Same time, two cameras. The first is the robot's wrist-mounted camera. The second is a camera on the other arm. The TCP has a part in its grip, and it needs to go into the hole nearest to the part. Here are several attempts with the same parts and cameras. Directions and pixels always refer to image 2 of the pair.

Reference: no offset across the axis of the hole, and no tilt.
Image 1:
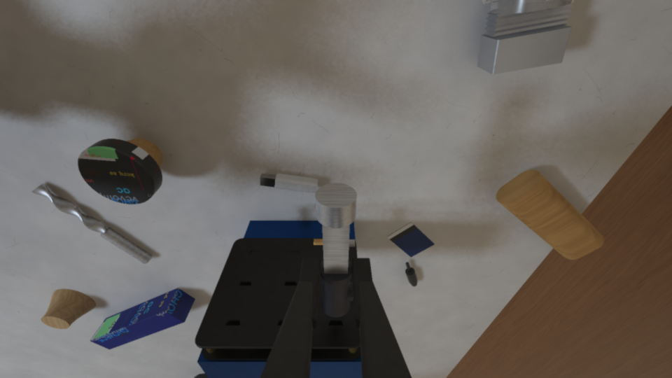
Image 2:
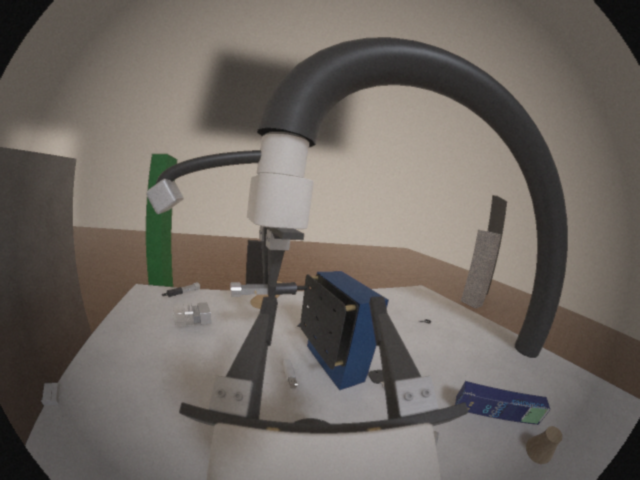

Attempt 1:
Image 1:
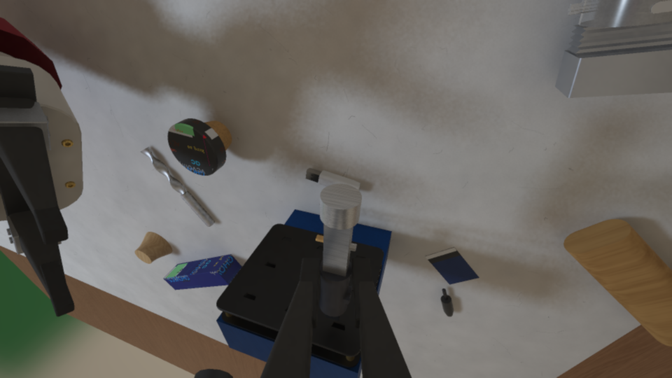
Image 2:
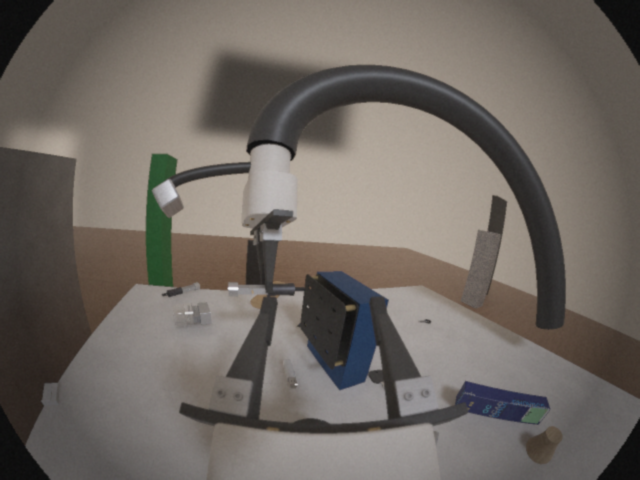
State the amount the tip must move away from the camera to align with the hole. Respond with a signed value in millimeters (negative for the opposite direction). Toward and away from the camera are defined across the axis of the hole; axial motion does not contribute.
+3.3

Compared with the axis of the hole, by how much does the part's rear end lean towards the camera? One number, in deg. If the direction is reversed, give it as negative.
-2

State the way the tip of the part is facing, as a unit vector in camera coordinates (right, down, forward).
[0.90, 0.05, 0.43]

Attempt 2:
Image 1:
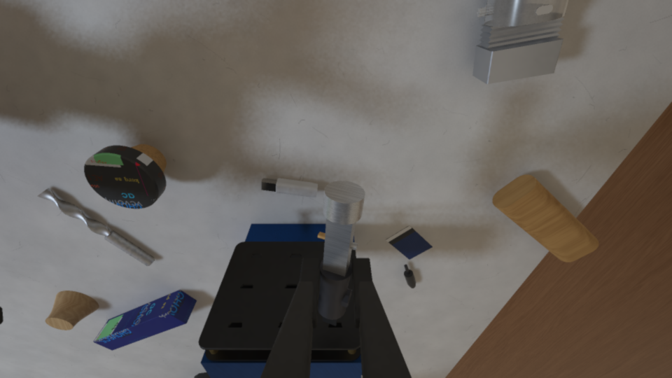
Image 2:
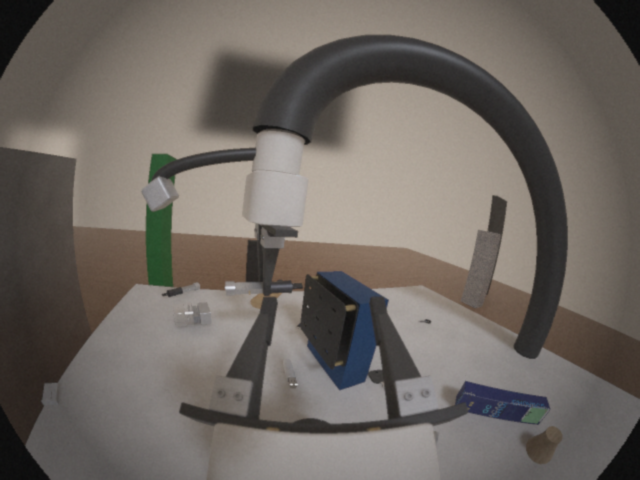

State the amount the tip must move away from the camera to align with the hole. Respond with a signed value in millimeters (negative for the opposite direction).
+4.2

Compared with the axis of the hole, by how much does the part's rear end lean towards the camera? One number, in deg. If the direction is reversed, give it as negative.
-5

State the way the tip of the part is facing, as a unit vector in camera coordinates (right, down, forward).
[0.92, 0.01, 0.39]
